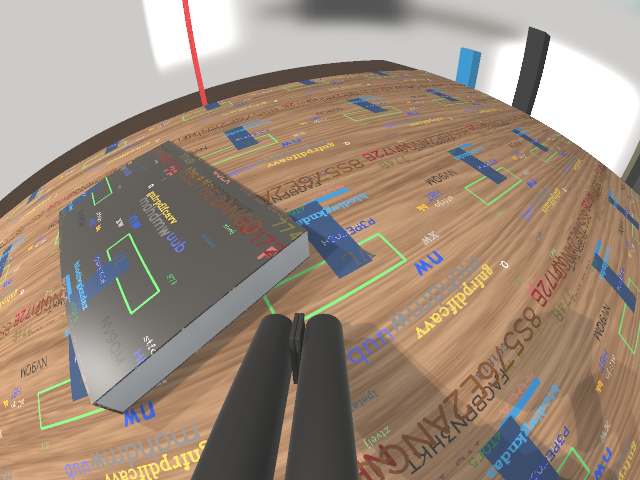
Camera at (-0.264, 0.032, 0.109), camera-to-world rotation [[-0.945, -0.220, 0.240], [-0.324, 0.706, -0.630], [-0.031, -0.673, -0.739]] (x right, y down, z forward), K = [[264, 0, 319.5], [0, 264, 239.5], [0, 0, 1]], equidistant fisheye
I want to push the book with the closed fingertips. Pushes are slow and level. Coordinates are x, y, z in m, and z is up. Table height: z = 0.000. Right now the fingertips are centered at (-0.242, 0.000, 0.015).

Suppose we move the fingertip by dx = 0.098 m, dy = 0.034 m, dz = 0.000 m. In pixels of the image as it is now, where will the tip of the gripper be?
(100, 316)

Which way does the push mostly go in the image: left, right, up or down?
left

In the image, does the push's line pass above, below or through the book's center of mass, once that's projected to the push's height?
Below it

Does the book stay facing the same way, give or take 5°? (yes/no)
no
